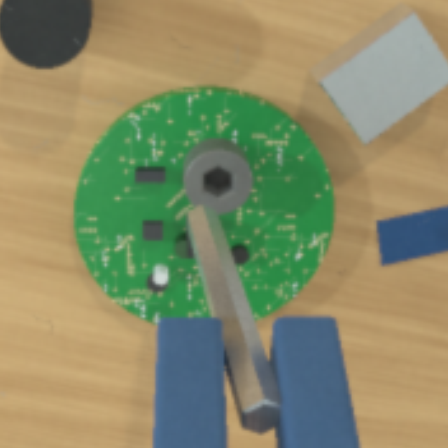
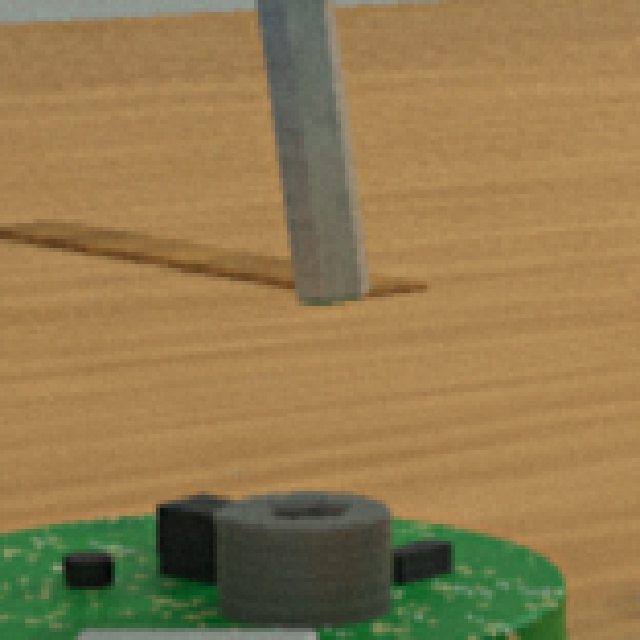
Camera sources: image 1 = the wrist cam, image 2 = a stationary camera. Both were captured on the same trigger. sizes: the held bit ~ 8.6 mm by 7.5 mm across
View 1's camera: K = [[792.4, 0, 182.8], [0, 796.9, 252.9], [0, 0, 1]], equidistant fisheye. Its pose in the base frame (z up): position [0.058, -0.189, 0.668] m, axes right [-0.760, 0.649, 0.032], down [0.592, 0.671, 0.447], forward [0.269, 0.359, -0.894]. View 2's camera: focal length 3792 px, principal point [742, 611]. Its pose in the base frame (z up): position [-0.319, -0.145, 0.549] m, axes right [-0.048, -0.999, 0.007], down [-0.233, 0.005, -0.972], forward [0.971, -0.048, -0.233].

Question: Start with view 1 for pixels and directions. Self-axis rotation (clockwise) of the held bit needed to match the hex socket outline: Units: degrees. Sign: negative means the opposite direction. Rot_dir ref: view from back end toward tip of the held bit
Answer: 0
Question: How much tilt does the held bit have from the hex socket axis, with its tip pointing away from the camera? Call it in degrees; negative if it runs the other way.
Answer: -5
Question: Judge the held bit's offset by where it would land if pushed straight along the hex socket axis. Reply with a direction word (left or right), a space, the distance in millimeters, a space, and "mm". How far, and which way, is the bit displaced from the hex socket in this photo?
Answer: left 6.1 mm
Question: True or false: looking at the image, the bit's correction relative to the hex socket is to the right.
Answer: True
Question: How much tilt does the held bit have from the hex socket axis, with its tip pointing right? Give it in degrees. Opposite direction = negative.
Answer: -5
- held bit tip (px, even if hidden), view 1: [201, 218]
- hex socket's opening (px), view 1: [218, 183]
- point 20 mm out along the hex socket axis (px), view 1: [224, 211]
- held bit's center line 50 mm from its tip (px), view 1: [237, 333]
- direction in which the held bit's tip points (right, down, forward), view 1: [-0.13, -0.50, 0.86]
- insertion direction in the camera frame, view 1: [-0.03, -0.45, 0.89]
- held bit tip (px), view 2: [334, 298]
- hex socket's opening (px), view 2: [303, 509]
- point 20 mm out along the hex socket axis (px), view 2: [300, 331]
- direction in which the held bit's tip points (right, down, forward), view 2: [0.10, 0.96, 0.26]
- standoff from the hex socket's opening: 22.8 mm
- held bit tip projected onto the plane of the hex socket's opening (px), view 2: [338, 499]
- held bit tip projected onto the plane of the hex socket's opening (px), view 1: [197, 185]
